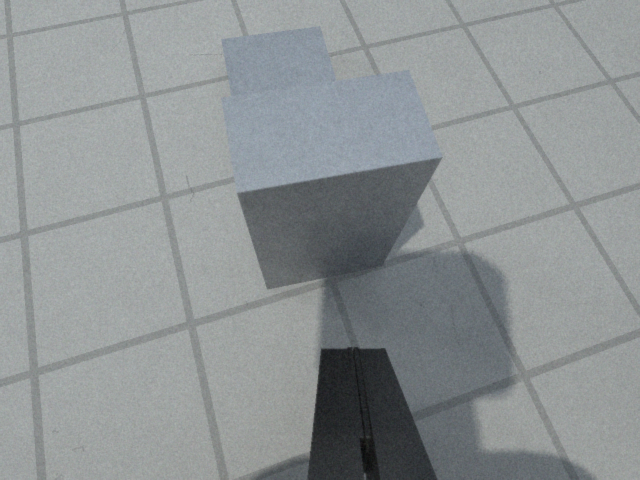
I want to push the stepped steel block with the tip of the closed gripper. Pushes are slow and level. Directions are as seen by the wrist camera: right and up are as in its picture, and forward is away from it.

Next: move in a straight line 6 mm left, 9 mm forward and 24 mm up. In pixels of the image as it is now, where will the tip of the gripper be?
(323, 252)

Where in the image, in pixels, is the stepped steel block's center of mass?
(307, 164)

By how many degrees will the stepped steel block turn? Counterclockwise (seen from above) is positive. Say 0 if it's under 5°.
0
